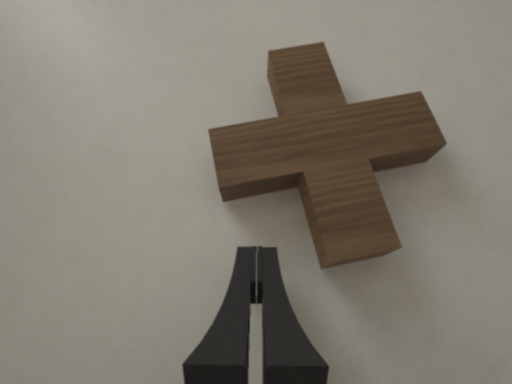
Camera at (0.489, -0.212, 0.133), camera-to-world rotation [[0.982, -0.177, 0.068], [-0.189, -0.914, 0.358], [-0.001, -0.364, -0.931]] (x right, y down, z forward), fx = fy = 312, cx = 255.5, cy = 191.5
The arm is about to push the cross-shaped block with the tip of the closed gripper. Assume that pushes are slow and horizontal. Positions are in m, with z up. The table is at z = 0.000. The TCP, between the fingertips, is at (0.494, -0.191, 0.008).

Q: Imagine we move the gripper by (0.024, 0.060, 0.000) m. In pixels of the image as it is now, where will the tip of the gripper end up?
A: (283, 119)

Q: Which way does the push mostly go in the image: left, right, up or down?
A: up

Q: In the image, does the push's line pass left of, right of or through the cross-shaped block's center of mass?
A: Left of it

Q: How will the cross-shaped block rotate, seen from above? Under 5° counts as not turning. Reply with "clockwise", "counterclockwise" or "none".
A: clockwise
